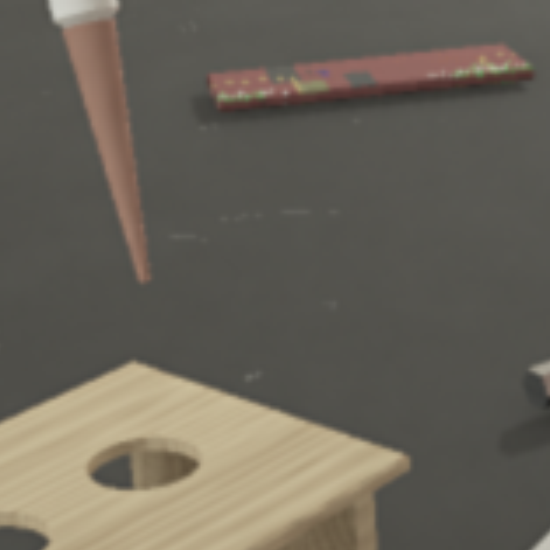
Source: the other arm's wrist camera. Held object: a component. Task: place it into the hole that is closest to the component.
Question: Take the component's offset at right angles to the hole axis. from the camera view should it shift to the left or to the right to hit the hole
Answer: to the left

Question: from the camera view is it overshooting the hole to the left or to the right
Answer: to the right

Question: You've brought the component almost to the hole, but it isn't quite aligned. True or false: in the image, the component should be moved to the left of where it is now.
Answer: True

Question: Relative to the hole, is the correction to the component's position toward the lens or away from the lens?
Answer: Away from the lens

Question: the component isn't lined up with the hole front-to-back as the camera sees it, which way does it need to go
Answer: back, away from the camera

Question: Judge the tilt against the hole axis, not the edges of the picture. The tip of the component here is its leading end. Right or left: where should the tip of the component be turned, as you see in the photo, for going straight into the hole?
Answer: left

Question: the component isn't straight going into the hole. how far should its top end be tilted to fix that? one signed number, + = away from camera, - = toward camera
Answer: -17.1°

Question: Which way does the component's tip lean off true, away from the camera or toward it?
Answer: Toward

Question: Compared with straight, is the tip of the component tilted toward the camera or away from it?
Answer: The tip is tilted 17.1° toward the camera.
